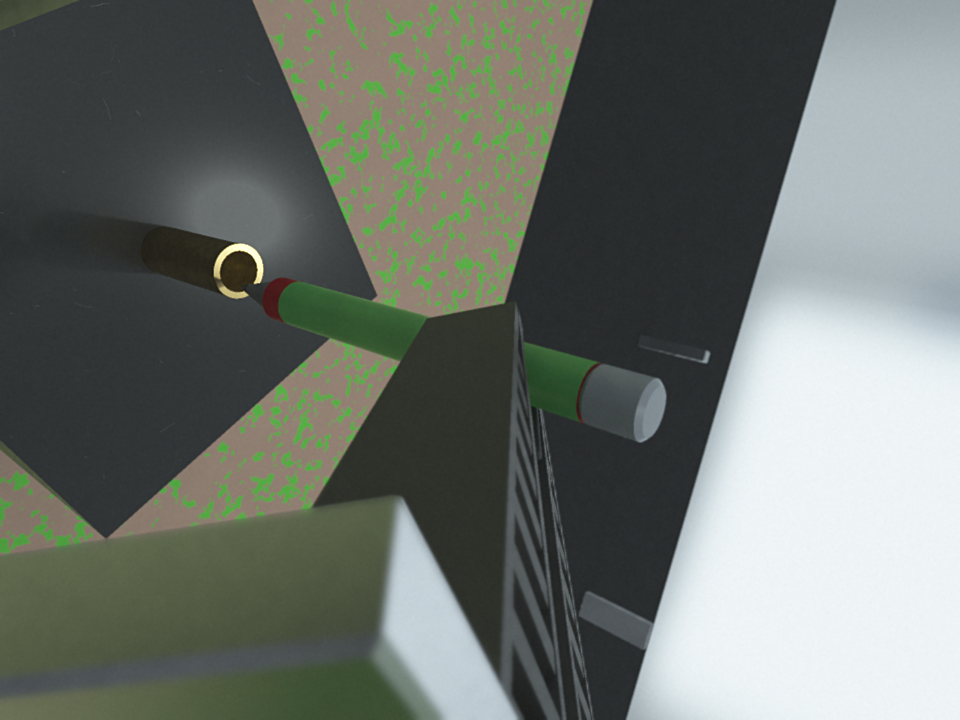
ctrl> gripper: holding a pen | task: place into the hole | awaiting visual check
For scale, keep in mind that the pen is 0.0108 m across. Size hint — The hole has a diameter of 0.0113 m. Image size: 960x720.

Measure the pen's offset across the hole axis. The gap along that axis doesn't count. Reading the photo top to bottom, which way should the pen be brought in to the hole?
Toward the top
